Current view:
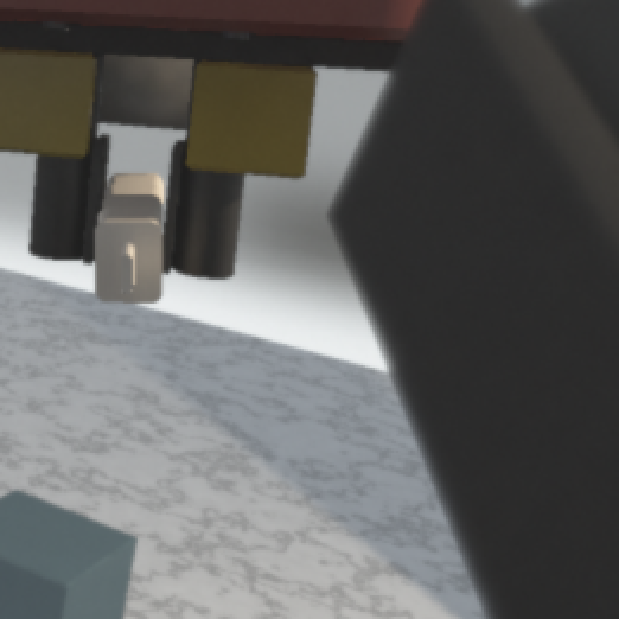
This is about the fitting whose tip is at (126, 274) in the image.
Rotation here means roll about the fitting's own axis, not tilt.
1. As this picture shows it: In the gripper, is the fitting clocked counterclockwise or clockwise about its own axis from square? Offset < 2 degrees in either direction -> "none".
counterclockwise
